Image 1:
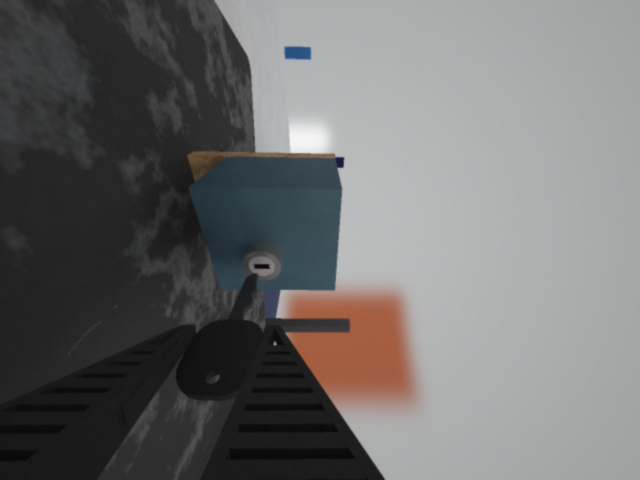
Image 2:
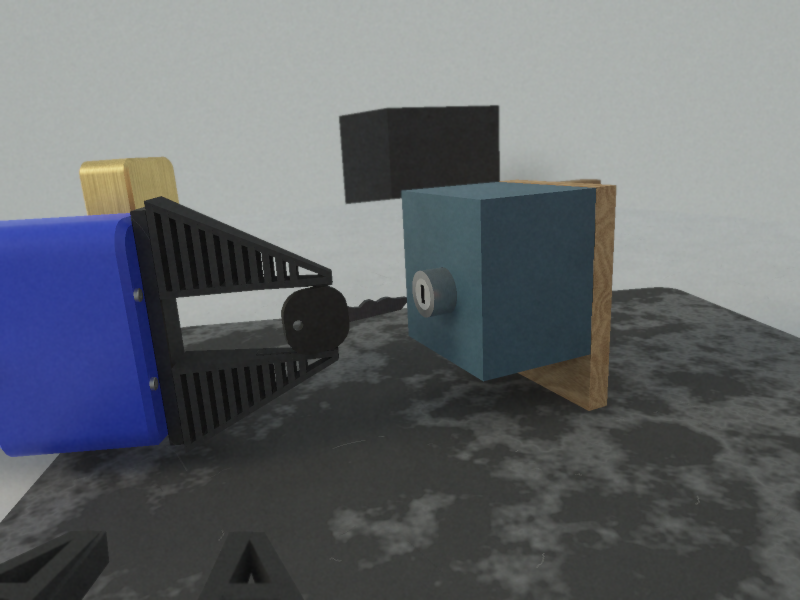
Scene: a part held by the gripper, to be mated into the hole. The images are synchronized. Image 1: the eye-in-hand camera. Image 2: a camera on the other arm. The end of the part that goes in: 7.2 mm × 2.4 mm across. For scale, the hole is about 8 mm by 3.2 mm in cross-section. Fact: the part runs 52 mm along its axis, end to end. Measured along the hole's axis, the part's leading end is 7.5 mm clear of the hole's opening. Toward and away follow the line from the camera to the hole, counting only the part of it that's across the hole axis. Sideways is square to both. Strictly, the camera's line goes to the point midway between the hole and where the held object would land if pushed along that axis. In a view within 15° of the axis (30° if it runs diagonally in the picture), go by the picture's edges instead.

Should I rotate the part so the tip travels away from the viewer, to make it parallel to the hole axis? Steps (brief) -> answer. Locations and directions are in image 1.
Tip at (255, 275)
50 mm back along its center line: (209, 391)
If it were straight, that would be at (217, 390)
The difference has a component of 2.1 px away from the viewer
At about 1.51 px/mm, that's 2.1 / 1.51 = 1.4 mm
Its back end leans asin(1.4 / 50) = 2° that way, so its tip points toward the viewer
So: Yes

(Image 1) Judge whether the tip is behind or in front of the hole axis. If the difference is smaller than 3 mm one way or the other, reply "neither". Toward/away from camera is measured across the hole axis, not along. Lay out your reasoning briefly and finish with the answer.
Image 1: tip at (255, 275), hole at (261, 266)
Image 2: tip at (405, 299), hole at (422, 294)
Let g be the gap along the axis, d the offset away from image 1's camera, and s the offset to the right in image 1
s ≈ -1.5 mm
In image 1 it looks 4.7 mm out along the axis: 0.68 g + 0.73 d + 0.01 s = 4.7
In image 2 it looks 7.4 mm out along the axis: 0.9 g - 0.35 d - 0.26 s = 7.4
Solving: g = 7.6 mm, d = -0.6 mm
So: neither

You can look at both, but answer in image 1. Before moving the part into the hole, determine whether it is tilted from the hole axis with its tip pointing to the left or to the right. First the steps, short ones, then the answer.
Tip at (255, 275)
50 mm back along its center line: (209, 391)
If it were straight, that would be at (217, 390)
The difference has a component of 7.3 px to the left
At about 3.46 px/mm, that's 7.3 / 3.46 = 2.1 mm
Its back end leans asin(2.1 / 50) = 2° that way, so its tip points to the right
So: Right

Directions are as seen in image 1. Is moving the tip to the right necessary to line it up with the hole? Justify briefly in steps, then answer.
Tip at (255, 275), hole at (261, 266)
Gap along the axis ≈ 7.5 mm
Pushed straight in, it lands at (259, 264)
Its miss has a component of 2.9 px to the left
Scale that way ≈ 1.99 px/mm
Offset = 2.9 / 1.99 = 1.5 mm
So: Yes
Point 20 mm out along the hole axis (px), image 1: (252, 296)
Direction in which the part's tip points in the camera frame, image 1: [0.04, -0.55, 0.83]
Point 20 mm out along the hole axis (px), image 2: (378, 301)
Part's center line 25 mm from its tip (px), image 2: (349, 312)
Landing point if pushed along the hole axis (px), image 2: (421, 296)

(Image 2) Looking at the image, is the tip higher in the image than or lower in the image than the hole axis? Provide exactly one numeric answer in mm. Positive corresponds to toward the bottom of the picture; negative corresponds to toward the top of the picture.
+0.8
